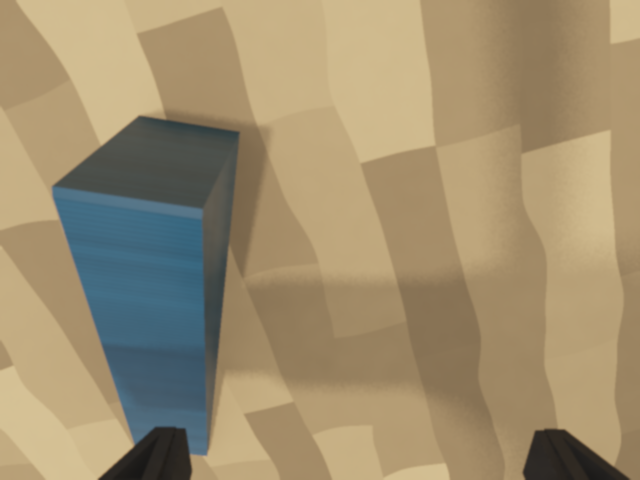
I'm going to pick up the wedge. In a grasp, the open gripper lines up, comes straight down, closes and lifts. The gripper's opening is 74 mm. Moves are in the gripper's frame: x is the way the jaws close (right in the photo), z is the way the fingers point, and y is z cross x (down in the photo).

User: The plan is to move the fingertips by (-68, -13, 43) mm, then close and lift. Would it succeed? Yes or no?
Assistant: Yes

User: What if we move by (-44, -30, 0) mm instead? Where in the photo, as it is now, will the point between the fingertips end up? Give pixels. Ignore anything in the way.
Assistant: (134, 338)

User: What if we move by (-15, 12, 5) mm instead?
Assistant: (292, 464)

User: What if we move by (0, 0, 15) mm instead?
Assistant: (354, 399)

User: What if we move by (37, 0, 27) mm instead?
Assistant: (490, 364)
